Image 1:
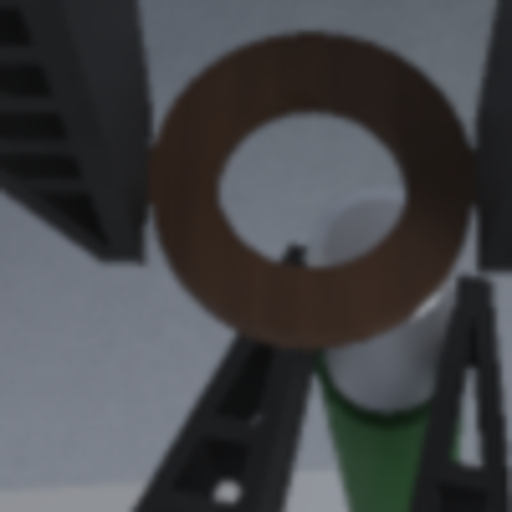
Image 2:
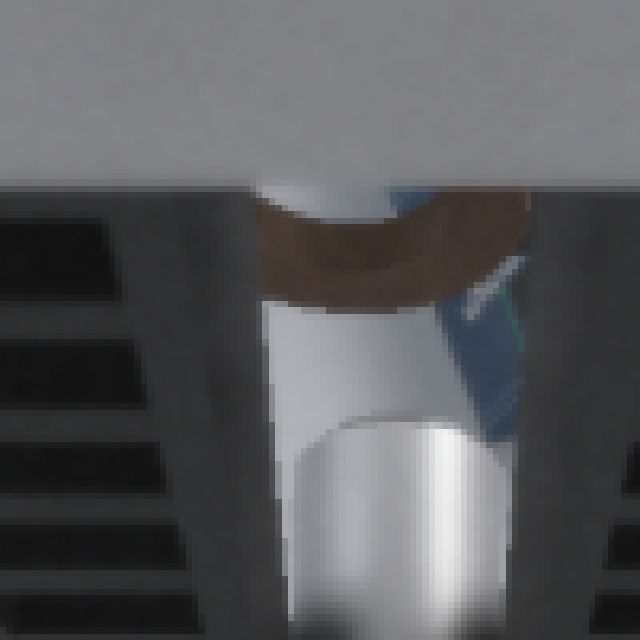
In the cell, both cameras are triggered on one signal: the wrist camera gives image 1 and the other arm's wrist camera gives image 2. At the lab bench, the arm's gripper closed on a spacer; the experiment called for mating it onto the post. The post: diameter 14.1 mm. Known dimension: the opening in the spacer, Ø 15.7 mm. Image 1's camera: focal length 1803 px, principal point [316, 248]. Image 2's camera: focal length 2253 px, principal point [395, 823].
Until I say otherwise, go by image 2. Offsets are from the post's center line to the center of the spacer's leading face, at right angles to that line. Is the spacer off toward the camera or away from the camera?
toward the camera
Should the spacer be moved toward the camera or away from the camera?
away from the camera
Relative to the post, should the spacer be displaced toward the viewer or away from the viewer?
Away from the viewer
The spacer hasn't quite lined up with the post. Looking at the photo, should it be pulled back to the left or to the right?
It should be pulled back to the right.
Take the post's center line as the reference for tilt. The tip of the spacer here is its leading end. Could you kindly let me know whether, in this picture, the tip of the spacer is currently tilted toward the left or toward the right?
The tip is tilted toward the left.
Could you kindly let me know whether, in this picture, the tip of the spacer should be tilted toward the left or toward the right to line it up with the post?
The tip should be tilted toward the right.
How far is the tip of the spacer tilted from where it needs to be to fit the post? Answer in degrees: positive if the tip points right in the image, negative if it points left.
-4.4°
